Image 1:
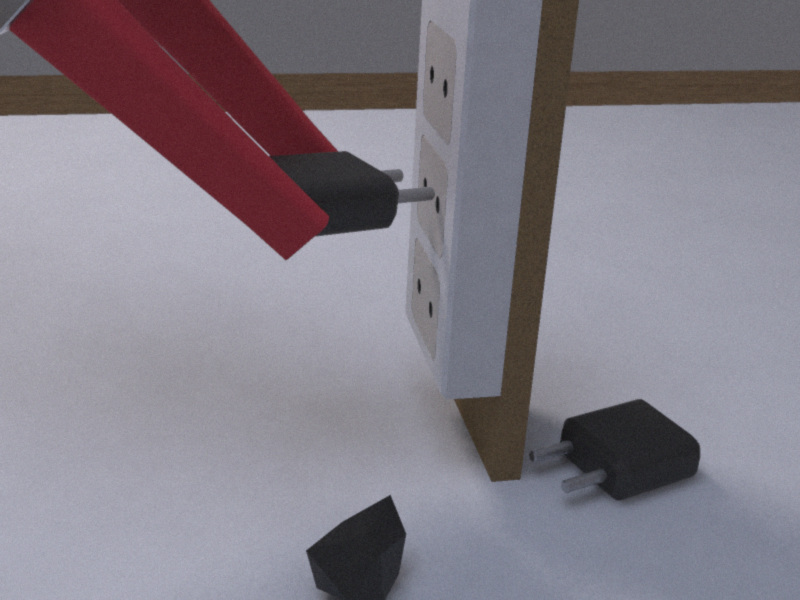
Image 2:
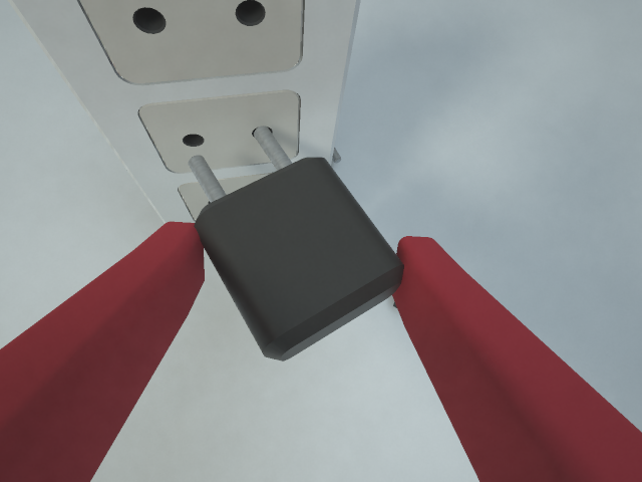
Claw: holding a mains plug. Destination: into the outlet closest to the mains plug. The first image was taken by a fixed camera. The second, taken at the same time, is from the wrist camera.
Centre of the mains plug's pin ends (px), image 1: (416, 184)
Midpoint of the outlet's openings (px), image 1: (431, 195)
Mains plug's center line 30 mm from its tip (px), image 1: (337, 191)
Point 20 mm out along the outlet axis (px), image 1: (372, 196)
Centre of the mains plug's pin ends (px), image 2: (228, 144)
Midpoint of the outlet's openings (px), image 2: (228, 136)
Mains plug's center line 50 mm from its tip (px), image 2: (329, 301)
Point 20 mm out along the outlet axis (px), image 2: (236, 200)
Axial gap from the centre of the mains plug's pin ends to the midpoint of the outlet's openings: 5.4 mm
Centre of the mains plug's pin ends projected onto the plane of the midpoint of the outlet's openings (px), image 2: (226, 127)
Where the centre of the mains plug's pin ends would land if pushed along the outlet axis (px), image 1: (431, 183)

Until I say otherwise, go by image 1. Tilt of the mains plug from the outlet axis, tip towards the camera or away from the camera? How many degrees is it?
Away, 21°

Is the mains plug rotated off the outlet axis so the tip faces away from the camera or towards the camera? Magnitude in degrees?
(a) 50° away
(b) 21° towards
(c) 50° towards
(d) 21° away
d

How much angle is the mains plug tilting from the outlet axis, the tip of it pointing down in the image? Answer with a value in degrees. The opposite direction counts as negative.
-4

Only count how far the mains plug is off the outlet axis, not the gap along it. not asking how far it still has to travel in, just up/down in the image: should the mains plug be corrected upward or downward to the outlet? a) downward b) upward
a

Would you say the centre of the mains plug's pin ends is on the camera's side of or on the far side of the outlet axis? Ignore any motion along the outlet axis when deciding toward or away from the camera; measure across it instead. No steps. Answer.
Camera's side

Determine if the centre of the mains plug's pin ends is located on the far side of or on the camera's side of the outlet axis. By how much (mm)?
Camera's side, 1.3 mm
